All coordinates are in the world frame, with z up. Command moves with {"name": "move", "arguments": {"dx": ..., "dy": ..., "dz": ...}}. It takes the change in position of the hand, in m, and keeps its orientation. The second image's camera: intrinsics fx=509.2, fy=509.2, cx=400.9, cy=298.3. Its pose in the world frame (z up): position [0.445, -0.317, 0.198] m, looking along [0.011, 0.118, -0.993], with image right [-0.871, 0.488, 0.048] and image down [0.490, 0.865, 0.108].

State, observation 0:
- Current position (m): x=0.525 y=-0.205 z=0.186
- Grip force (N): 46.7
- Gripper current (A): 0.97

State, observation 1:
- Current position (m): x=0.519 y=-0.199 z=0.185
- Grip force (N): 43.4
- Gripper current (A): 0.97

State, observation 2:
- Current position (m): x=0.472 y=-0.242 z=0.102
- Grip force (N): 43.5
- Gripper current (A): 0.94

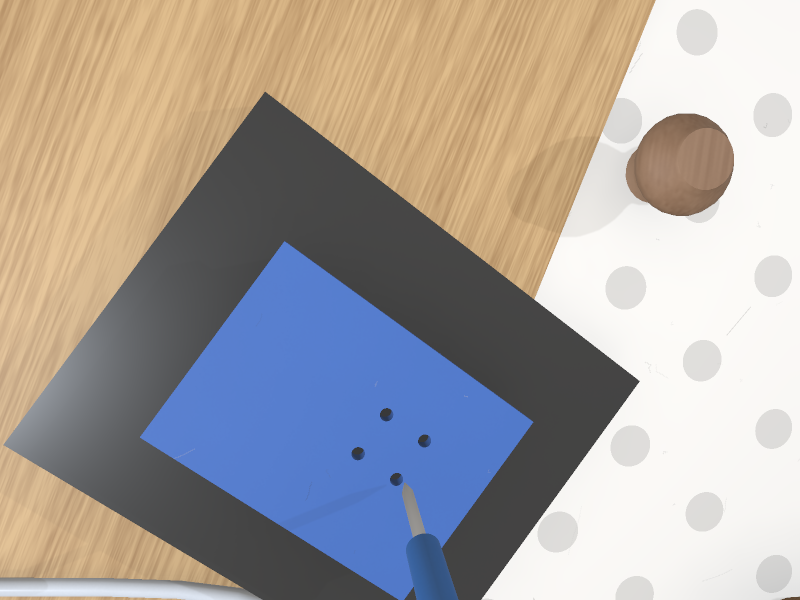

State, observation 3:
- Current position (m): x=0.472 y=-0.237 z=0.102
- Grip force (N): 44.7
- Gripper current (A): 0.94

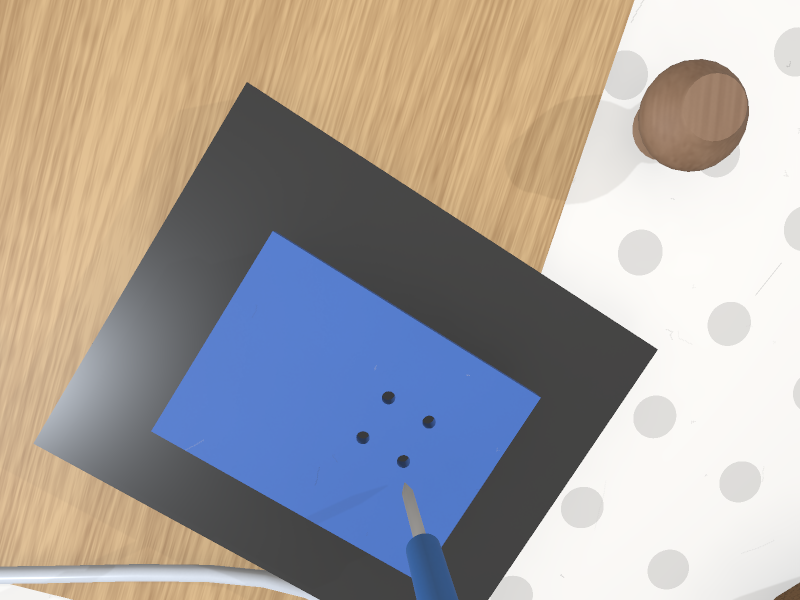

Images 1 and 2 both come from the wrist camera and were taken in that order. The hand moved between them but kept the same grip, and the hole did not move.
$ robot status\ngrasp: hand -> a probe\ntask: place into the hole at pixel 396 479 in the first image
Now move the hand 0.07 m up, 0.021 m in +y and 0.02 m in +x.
{"name": "move", "arguments": {"dx": 0.020, "dy": 0.021, "dz": 0.070}}
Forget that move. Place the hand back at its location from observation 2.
{"name": "move", "arguments": {"dx": 0.000, "dy": -0.005, "dz": 0.000}}
